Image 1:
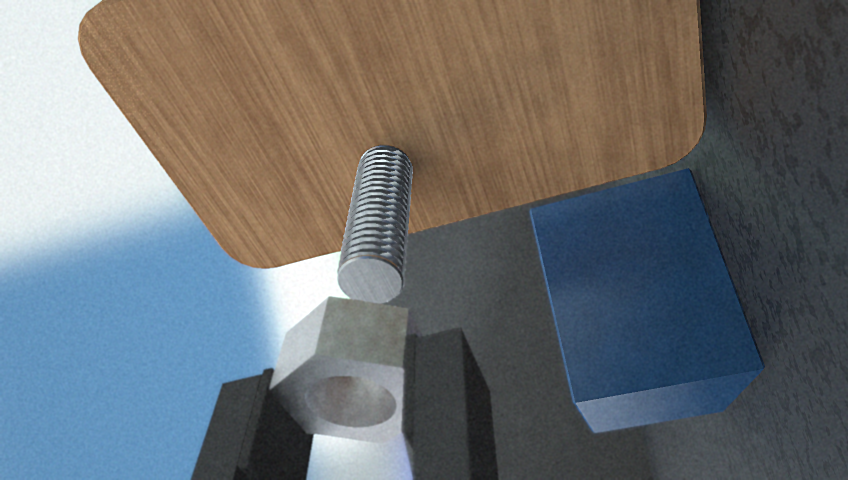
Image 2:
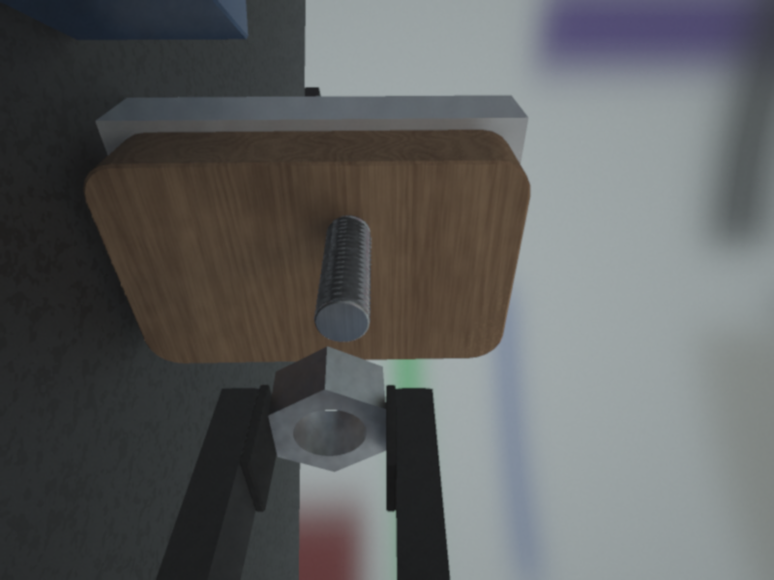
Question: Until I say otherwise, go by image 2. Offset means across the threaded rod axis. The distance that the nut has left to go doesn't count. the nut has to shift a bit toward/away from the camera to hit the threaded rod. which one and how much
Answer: toward, 2.6 mm

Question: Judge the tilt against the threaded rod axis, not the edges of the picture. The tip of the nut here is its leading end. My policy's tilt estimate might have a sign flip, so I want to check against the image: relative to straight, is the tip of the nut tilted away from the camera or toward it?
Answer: The tip is tilted away from the camera.

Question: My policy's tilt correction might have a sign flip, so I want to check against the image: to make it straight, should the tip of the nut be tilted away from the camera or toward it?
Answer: The tip should be tilted toward the camera.

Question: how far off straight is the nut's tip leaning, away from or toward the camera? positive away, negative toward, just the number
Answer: +2°

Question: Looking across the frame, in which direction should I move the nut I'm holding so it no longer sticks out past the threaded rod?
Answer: To the right.

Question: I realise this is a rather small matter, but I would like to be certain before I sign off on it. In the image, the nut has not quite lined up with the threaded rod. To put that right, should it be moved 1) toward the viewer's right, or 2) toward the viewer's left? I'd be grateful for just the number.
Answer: 1

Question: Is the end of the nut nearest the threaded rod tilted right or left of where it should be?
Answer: left

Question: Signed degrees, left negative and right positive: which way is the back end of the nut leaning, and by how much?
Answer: +2°
